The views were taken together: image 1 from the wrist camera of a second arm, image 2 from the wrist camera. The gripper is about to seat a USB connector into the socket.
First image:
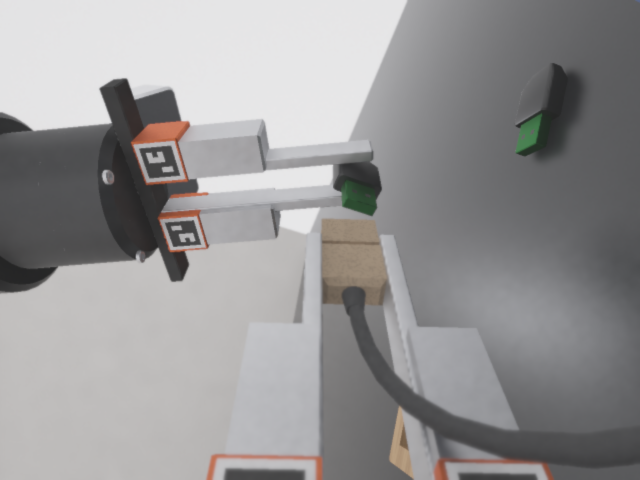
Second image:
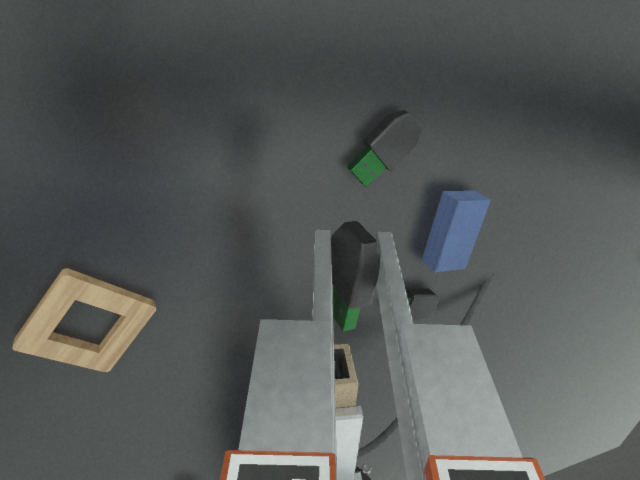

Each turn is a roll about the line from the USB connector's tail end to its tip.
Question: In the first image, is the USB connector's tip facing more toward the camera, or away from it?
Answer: toward
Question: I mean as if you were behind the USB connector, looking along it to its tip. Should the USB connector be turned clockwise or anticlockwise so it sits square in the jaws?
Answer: clockwise
